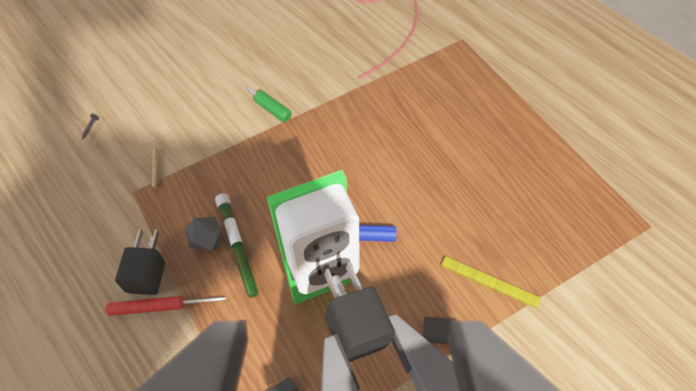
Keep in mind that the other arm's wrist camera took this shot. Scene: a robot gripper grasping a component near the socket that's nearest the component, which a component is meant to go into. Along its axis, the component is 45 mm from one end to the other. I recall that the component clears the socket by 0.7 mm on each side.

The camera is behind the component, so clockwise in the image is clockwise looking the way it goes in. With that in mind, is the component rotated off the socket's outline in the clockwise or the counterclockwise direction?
It's rotated off in the clockwise direction.
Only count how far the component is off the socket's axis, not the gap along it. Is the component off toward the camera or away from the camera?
toward the camera
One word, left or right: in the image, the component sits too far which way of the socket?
left
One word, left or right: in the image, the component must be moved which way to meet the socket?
right
